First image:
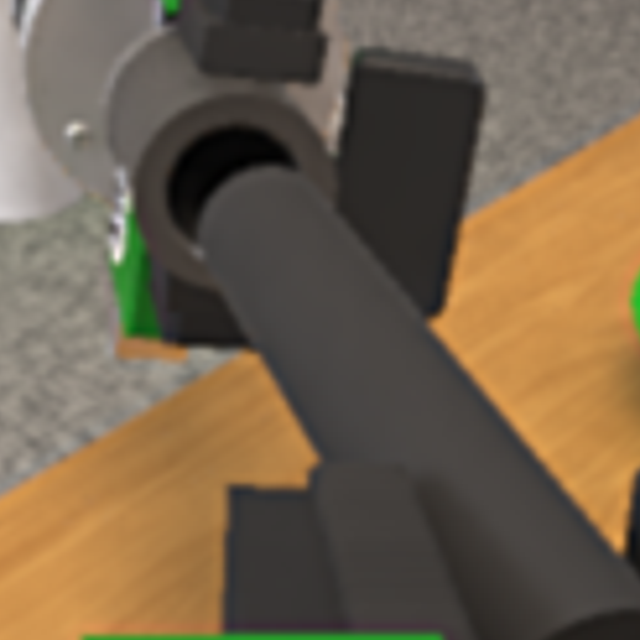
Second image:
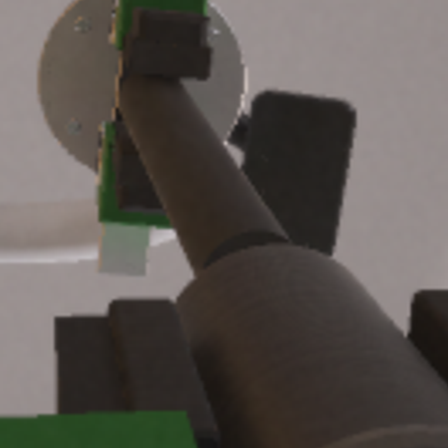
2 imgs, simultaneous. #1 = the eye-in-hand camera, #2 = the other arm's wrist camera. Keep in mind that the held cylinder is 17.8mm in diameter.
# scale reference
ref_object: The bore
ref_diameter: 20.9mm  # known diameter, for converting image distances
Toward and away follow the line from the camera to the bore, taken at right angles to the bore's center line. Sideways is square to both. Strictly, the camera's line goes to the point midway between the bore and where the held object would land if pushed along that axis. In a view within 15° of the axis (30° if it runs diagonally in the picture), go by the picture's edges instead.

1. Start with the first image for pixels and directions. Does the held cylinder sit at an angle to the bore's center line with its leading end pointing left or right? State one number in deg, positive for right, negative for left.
-4

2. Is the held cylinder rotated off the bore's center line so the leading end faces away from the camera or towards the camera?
towards

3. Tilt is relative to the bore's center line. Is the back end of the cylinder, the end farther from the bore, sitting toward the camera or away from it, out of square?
Away from it

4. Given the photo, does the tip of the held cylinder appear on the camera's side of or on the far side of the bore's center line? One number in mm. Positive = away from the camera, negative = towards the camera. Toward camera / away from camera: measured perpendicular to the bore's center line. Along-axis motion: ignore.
-3

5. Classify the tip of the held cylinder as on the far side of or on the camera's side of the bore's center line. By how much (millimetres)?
camera's side, 3 mm
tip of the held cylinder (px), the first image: [263, 228]
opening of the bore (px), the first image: [235, 193]
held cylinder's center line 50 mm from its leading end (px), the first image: [411, 443]
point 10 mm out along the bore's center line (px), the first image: [246, 217]
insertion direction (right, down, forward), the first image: [-0.14, -0.34, 0.93]
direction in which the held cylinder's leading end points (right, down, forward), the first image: [-0.26, -0.41, 0.88]
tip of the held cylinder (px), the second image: [250, 275]
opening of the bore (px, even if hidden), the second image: [269, 344]
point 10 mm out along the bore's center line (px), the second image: [251, 311]
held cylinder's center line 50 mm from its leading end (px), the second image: [182, 153]
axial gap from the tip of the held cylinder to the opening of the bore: 24 mm
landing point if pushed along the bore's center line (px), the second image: [293, 348]
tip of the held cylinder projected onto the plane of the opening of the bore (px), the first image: [233, 171]

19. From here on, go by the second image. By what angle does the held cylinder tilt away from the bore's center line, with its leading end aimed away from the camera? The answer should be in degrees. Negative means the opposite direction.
8

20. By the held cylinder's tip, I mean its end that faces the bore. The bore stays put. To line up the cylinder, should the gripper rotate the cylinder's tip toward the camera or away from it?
Rotate the tip 8° toward the camera.
